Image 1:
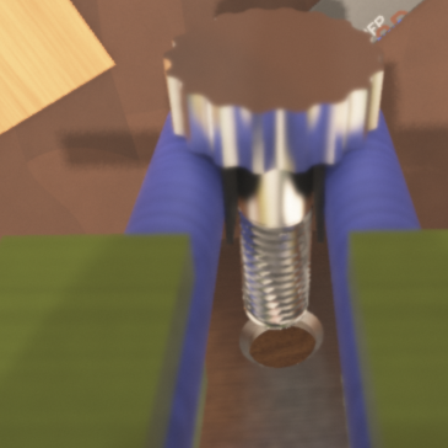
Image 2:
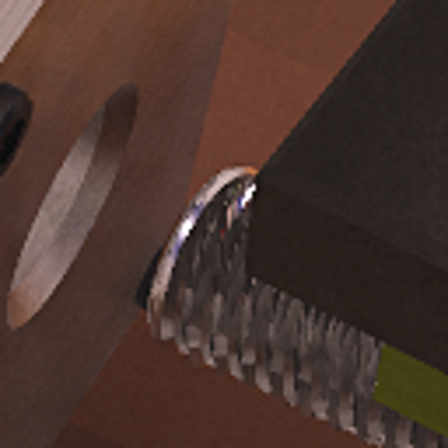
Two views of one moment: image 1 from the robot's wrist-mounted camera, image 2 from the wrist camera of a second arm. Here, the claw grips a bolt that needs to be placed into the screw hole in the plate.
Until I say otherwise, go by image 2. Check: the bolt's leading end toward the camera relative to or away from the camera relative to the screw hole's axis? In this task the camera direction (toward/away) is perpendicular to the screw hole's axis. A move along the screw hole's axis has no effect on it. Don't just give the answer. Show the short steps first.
Image 2: leading end at (200, 256), screw hole at (72, 207)
Image 1: leading end at (275, 303), screw hole at (281, 335)
Let g be the gap along the axis, d the offset away from image 2's camera, and s the offset downward in image 2
s ≈ -1.0 mm
In image 2 it looks 10.9 mm out along the axis: 0.98 g + 0.21 d = 10.9
In image 1 it looks -0.2 mm across the axis (right is positive): -0.47 d + 0.88 s = -0.2
Solving: g = 11.4 mm, d = -1.4 mm
Answer: toward
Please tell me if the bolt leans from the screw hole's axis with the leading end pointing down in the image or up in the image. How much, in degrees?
down, 2 degrees
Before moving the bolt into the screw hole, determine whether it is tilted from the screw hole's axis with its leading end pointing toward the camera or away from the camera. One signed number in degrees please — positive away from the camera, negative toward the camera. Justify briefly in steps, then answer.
If it were straight, the bolt would be seen about 81° from end-on
It's seen about 67° from end-on
Its tail end leans 81 - 67 = 14° toward the camera, so its leading end points away from the camera
Answer: +14
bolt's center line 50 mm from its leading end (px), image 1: (274, 136)
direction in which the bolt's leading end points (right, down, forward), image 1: [0.00, 0.82, 0.57]
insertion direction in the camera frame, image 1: [0.11, 0.92, 0.37]
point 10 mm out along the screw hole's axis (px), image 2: (182, 260)
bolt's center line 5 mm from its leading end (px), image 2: (254, 279)
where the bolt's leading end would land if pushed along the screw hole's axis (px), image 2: (75, 194)
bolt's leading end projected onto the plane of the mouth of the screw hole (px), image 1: (280, 340)
